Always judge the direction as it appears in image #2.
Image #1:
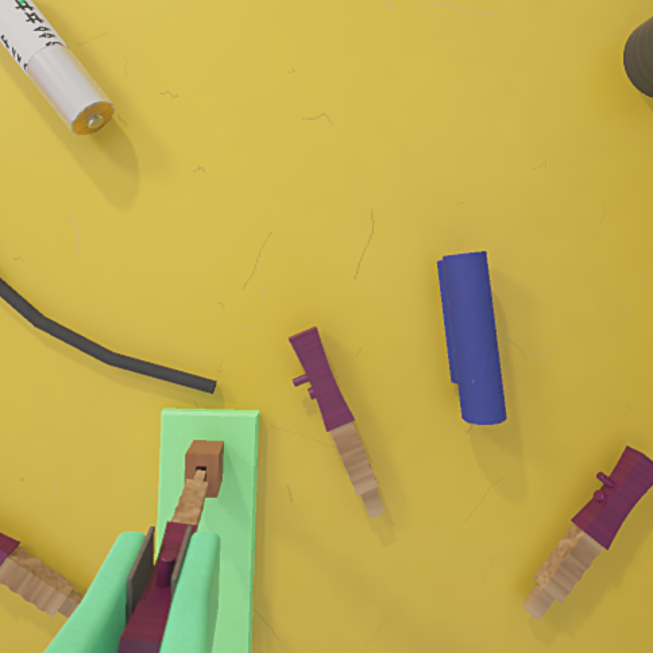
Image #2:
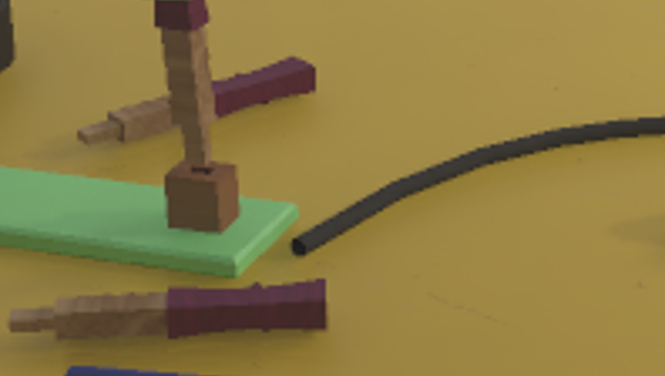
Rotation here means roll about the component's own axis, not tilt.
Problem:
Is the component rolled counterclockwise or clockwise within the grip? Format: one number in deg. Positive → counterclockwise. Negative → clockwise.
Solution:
-8.6
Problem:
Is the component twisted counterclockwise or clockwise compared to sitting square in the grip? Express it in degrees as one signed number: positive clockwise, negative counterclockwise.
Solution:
8.6
